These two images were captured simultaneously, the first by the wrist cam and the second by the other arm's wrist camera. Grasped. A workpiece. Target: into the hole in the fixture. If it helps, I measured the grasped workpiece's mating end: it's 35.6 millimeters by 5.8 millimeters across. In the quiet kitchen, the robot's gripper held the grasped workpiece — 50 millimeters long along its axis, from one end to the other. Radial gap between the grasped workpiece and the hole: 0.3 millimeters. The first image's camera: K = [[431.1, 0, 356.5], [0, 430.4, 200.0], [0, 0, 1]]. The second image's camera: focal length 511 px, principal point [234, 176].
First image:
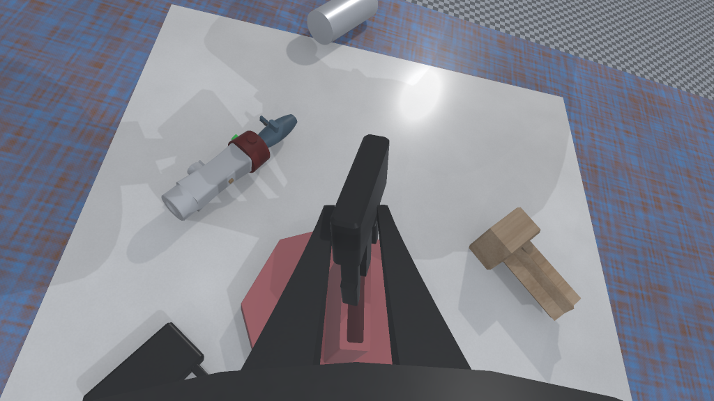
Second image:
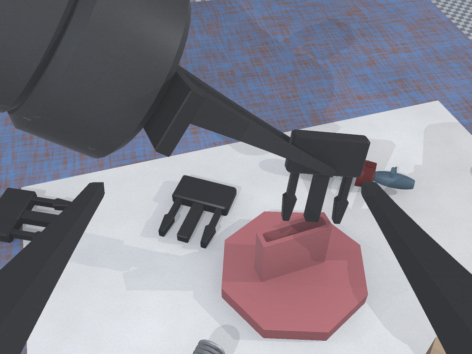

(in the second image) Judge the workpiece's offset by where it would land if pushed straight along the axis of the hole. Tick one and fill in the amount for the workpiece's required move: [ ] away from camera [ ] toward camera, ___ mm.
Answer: Toward camera, 4.3 mm

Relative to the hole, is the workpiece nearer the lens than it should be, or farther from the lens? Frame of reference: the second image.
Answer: Farther

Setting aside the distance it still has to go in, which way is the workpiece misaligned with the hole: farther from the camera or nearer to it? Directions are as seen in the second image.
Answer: Farther

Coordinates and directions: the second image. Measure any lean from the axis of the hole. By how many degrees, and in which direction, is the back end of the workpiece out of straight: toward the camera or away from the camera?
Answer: 18°, away from the camera

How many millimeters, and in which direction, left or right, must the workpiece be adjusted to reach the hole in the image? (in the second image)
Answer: 7.6 mm, left

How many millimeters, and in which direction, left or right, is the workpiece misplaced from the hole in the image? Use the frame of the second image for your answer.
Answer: 7.6 mm, right

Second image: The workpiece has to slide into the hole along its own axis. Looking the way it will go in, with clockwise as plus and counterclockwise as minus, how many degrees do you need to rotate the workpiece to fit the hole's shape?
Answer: -16°

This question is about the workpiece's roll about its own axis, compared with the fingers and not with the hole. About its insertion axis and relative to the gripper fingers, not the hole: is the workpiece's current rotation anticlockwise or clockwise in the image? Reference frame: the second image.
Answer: clockwise

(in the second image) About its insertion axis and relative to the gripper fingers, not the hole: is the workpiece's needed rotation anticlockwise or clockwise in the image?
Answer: anticlockwise

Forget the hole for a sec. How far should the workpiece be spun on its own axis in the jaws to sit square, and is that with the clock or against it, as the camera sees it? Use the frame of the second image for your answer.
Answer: 16 degrees against the clock

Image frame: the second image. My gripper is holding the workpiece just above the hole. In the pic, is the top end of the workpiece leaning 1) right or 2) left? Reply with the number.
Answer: 1
